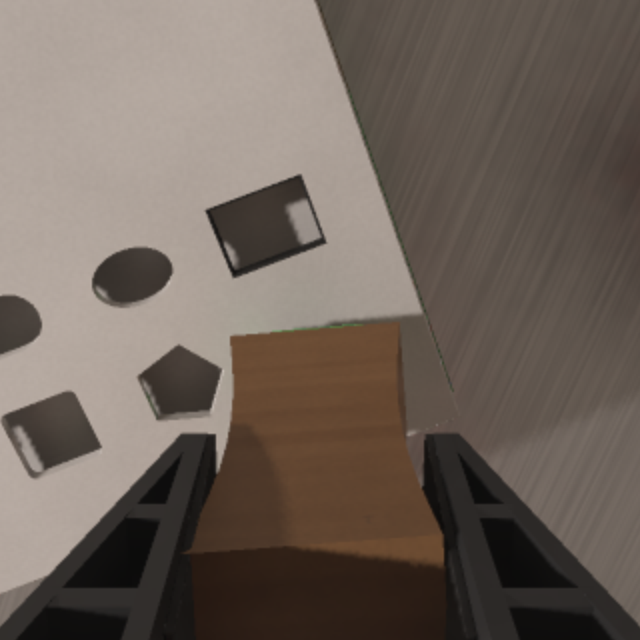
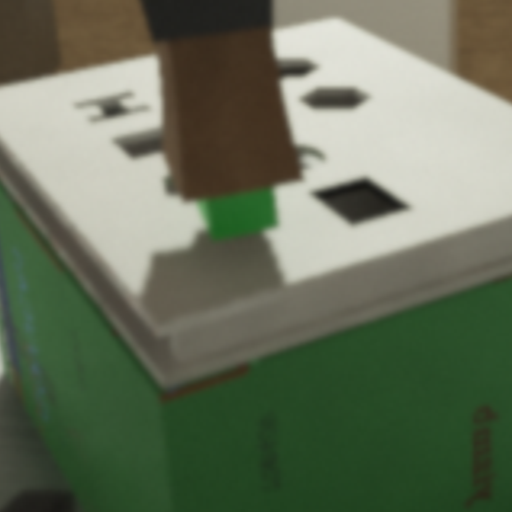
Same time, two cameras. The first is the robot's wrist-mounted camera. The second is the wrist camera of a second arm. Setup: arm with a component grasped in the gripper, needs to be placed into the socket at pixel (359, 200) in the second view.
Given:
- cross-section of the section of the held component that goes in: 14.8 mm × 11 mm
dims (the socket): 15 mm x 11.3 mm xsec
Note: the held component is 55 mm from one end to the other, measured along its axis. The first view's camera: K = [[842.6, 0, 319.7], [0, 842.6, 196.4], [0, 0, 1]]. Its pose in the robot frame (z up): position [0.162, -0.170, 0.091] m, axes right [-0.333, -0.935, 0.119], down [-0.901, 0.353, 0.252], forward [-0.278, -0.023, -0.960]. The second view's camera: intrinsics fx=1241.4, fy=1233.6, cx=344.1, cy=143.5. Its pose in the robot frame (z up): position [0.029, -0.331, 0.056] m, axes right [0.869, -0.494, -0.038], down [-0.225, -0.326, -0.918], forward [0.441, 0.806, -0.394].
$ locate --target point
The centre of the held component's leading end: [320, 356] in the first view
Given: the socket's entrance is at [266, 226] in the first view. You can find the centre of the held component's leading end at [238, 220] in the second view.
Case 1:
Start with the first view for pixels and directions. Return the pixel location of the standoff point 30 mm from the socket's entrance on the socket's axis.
[280, 296]
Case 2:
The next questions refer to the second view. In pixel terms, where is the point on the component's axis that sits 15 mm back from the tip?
[225, 133]
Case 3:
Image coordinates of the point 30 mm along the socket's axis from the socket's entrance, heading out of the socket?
[353, 34]
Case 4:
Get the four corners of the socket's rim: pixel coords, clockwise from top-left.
[310, 192], [365, 177], [410, 207], [353, 224]
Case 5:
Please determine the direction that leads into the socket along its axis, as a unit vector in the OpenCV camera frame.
[0.04, 0.92, 0.39]
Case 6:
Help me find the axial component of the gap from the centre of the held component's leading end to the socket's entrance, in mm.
2.7
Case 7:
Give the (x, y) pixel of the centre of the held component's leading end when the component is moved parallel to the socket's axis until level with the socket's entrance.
[239, 235]
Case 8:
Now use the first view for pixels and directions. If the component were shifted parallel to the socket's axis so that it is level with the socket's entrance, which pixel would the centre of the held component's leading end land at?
[318, 349]
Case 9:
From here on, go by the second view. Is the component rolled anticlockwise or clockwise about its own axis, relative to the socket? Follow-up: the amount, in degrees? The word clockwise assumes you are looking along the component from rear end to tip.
14° clockwise
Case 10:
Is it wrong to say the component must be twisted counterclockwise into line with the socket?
No
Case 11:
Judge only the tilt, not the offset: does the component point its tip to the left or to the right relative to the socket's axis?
right
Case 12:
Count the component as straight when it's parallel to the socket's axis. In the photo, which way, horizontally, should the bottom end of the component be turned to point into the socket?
Left
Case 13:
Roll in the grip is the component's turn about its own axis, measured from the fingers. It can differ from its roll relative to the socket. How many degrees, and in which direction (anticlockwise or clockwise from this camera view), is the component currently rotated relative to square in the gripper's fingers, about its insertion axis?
5°, anticlockwise
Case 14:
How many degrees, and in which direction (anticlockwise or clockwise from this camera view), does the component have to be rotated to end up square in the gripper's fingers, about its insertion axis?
5°, clockwise
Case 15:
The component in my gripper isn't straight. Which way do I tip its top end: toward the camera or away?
Toward the camera.
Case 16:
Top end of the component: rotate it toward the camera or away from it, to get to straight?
Toward
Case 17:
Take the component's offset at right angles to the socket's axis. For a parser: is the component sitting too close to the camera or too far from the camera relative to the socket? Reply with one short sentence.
It is too close to the camera.
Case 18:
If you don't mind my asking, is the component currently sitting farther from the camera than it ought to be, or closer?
closer
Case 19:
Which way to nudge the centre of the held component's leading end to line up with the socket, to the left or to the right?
right
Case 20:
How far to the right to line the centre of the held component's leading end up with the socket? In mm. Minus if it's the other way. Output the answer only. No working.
20.4
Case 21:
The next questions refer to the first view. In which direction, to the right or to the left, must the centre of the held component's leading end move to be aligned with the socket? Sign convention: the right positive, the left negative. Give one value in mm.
-3.4
